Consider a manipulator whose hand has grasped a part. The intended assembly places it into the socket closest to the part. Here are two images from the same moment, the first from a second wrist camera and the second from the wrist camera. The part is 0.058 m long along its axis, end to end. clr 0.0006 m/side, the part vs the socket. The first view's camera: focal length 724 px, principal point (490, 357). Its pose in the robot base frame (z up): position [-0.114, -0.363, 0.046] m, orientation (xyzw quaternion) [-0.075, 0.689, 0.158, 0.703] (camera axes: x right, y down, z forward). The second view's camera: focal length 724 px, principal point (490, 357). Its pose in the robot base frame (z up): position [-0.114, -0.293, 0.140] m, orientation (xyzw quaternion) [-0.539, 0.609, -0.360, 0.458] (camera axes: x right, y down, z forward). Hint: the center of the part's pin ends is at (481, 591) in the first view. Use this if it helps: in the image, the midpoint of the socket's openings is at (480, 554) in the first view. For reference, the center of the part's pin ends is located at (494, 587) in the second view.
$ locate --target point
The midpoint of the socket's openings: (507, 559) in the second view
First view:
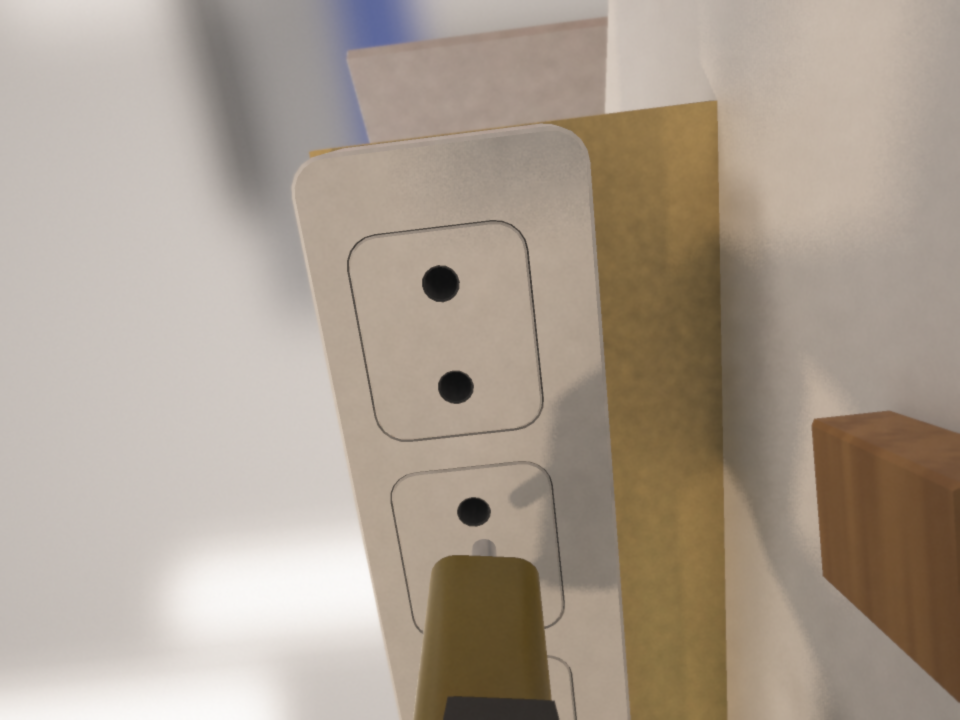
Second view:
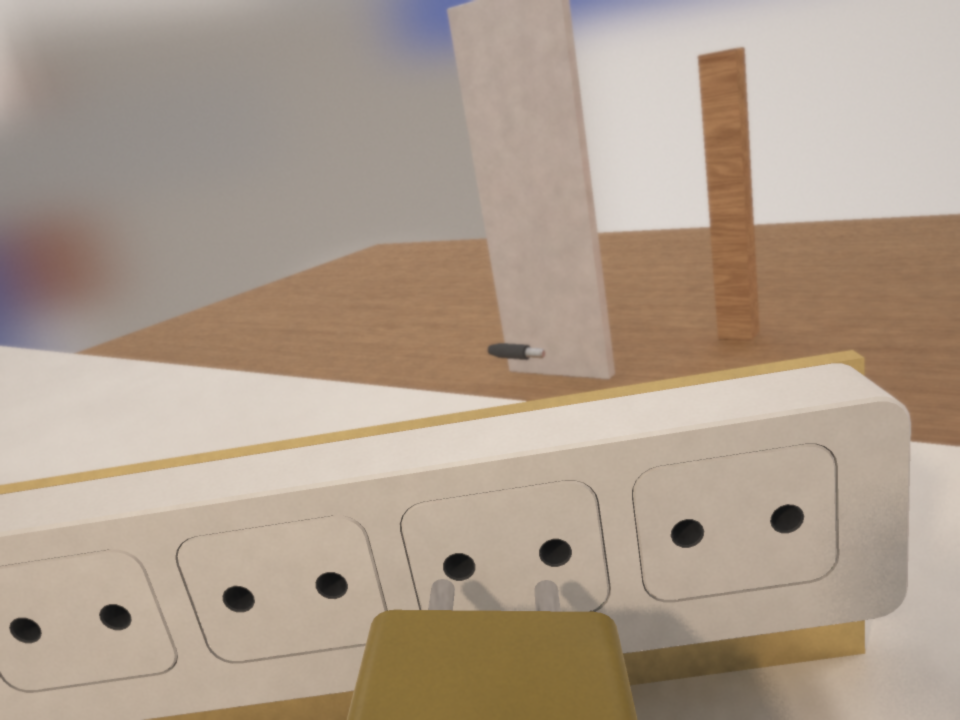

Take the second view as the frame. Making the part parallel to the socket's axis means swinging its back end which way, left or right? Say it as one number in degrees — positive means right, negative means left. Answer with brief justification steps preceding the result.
Leading end at (494, 587)
20 mm back along its center line: (493, 667)
If it were straight, that would be at (495, 667)
The difference has a component of 1.9 px left
At about 6.31 px/mm, that's 1.9 / 6.31 = 0.3 mm
Its back end leans asin(0.3 / 20) = 1° that way, so its leading end points right
Final answer: 1

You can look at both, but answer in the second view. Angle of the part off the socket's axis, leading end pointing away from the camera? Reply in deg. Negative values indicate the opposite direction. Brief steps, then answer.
If it were straight, the part would be seen about 37° from end-on
It's seen about 37° from end-on
Its back end leans 37 - 37 = 0°
Final answer: 0

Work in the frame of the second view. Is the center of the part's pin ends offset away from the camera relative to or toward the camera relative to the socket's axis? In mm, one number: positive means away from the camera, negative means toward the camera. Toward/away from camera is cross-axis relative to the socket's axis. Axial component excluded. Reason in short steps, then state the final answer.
The second view: leading end at (494, 587), socket at (507, 559)
The first view: leading end at (481, 591), socket at (480, 554)
Let g be the gap along the axis, d the offset away from the second view's camera, and s the offset to the right in the second view
s ≈ -2.5 mm
In the second view it looks 4.9 mm out along the axis: 0.57 g + 0.82 d + 0.01 s = 4.9
In the first view it looks 0.4 mm across the axis (right is positive): 1.0 d = 0.4
Solving: g = 8.1 mm, d = 0.4 mm
Final answer: 0.4

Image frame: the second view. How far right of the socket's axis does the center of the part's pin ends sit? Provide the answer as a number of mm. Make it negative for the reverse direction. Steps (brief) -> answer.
Leading end at (494, 587), socket at (507, 559)
Gap along the axis ≈ 8.0 mm
Pushed straight in, it lands at (494, 562)
Its miss has a component of 12.8 px left
Scale that way ≈ 5.13 px/mm
Offset = 12.8 / 5.13 = 2.5 mm
Final answer: -2.5

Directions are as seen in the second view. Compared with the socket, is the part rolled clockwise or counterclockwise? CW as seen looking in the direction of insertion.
clockwise

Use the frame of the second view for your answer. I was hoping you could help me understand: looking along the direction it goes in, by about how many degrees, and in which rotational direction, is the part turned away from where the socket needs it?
10° clockwise
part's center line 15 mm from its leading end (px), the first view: (480, 649)
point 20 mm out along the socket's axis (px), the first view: (478, 624)
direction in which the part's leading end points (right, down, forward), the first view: [0.00, -0.34, 0.94]
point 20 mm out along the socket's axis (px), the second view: (509, 630)
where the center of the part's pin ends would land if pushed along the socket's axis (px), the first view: (482, 565)

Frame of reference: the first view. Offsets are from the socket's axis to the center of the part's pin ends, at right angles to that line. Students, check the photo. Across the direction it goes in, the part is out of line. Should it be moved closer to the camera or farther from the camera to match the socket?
Closer

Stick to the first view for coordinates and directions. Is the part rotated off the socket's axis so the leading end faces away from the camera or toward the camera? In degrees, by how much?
1 degree toward
